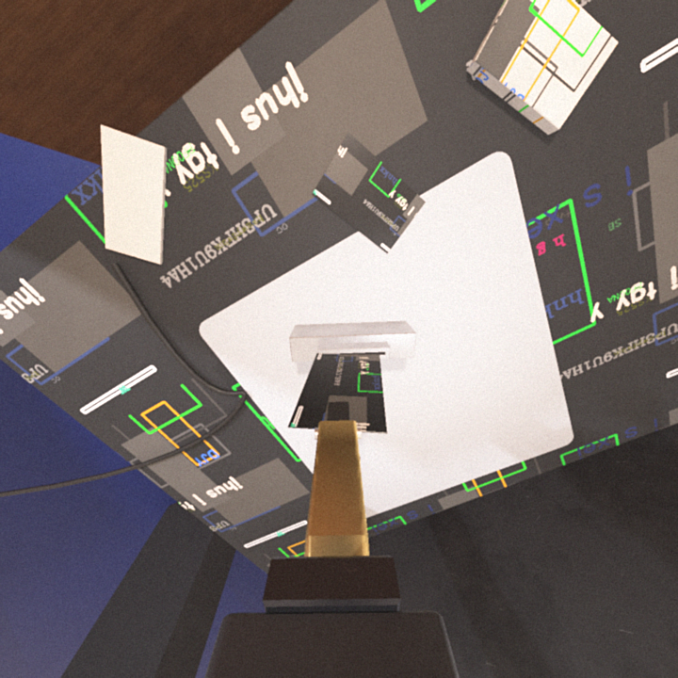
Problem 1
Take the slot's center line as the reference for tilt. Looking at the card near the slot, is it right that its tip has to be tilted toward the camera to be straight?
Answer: No
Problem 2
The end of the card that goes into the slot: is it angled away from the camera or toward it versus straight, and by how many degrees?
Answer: Toward the camera, 2°
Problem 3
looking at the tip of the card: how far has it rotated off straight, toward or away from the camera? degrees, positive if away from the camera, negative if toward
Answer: -2°
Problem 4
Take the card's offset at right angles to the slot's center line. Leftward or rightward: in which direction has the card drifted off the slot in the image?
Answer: Leftward
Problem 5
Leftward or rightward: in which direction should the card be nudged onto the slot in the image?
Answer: Rightward
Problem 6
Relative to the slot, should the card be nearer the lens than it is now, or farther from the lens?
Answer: Farther
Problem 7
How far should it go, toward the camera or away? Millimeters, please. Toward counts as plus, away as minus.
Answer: -4.4 mm
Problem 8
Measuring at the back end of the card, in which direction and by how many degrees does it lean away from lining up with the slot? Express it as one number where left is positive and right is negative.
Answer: +7°
